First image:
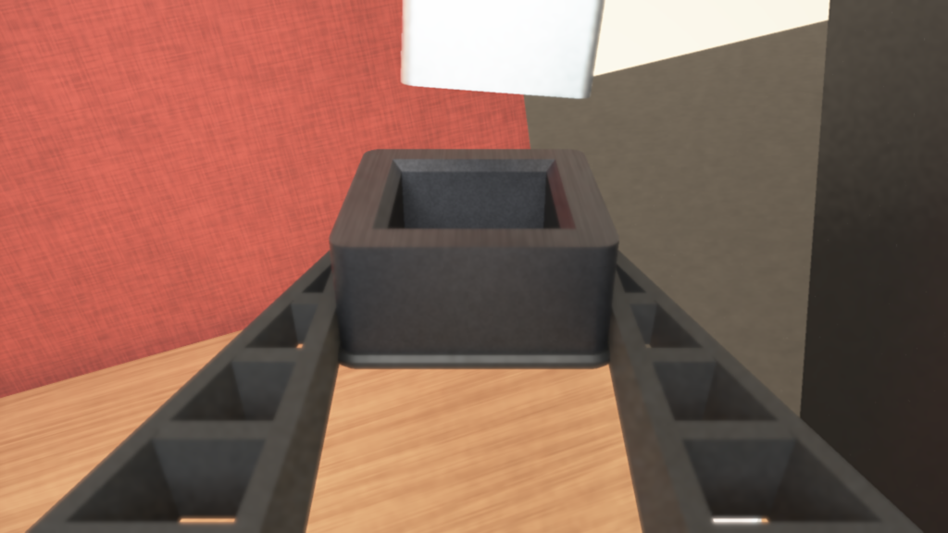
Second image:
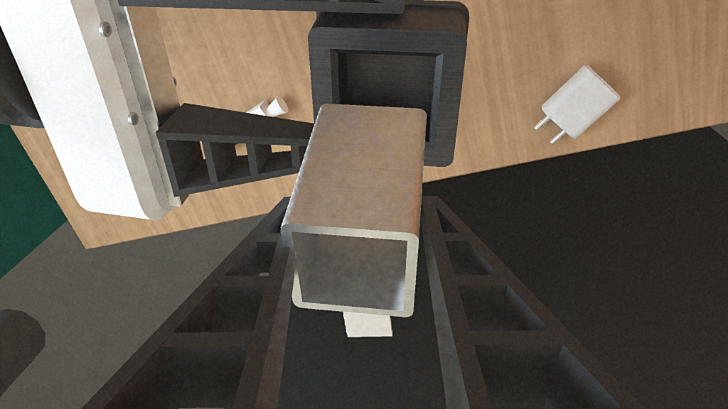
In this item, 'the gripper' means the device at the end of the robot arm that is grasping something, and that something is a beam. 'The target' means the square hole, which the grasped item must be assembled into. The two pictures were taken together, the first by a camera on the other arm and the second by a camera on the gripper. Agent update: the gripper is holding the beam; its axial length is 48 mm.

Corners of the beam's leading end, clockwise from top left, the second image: (319, 103), (427, 108), (420, 190), (326, 184)
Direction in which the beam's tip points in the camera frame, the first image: [-0.08, 0.87, 0.48]

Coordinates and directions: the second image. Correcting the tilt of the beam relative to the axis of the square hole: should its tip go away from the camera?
Yes

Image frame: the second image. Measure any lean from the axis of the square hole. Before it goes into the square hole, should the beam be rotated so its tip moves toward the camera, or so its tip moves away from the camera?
It should be rotated so its tip moves away from the camera.
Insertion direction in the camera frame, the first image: [0.00, 0.88, 0.48]

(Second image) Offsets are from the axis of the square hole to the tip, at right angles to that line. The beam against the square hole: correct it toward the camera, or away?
toward the camera

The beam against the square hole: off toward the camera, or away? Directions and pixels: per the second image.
away

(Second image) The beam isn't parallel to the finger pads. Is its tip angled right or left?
Right
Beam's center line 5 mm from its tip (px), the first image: (496, 39)
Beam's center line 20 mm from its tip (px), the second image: (364, 194)
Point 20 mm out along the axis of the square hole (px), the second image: (379, 134)
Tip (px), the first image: (493, 69)
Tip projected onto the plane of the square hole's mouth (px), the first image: (492, 193)
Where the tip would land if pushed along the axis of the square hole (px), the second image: (380, 111)

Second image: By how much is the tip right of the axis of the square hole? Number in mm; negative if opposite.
-1.0

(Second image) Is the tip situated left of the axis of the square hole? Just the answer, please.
Yes
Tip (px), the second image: (372, 149)
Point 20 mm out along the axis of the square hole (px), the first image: (474, 85)
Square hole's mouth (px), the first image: (474, 190)
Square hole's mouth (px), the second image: (385, 102)
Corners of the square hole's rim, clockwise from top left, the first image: (401, 162), (546, 162), (563, 224), (384, 224)
